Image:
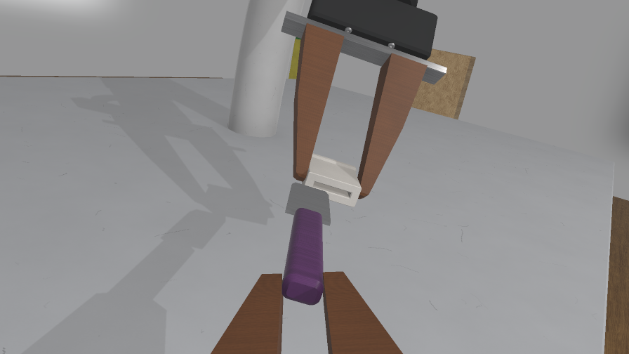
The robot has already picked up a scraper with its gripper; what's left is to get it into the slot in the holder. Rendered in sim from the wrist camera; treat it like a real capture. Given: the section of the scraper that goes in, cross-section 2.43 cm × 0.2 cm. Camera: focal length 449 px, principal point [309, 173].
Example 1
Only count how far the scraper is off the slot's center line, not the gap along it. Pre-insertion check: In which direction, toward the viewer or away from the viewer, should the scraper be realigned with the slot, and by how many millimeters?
Away from the viewer, 6.2 mm

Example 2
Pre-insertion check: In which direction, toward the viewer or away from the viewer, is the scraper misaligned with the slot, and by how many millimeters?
Toward the viewer, 6.2 mm

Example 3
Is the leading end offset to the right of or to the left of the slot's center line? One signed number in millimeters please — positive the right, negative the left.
-13.9

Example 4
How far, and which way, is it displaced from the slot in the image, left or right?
13.9 mm left

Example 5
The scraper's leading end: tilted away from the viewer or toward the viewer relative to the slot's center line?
Away

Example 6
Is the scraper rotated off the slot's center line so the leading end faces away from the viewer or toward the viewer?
Away

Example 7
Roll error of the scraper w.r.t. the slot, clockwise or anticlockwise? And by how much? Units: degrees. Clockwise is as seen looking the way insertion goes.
1° anticlockwise

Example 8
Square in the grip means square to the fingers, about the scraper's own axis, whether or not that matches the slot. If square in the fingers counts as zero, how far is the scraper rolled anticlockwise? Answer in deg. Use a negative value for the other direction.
-18

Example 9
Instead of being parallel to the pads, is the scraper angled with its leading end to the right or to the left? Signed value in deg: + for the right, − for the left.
3

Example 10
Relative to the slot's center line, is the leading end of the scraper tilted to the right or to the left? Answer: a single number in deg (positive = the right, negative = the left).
2

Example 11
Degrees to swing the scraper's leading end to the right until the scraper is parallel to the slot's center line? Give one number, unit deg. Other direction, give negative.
-2

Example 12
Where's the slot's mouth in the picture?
[332, 190]

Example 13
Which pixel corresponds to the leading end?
[310, 187]

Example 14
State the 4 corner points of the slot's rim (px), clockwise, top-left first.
[314, 181], [351, 193], [349, 198], [312, 186]

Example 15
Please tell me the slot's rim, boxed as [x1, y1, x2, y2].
[312, 181, 351, 198]

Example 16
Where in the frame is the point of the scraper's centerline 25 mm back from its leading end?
[309, 198]

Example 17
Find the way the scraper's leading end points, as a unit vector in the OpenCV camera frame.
[0.02, -0.23, 0.97]

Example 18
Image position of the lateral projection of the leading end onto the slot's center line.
[332, 193]

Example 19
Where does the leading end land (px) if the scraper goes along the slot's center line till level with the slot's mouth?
[310, 184]

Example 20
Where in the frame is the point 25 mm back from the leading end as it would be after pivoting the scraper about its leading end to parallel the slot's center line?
[311, 202]
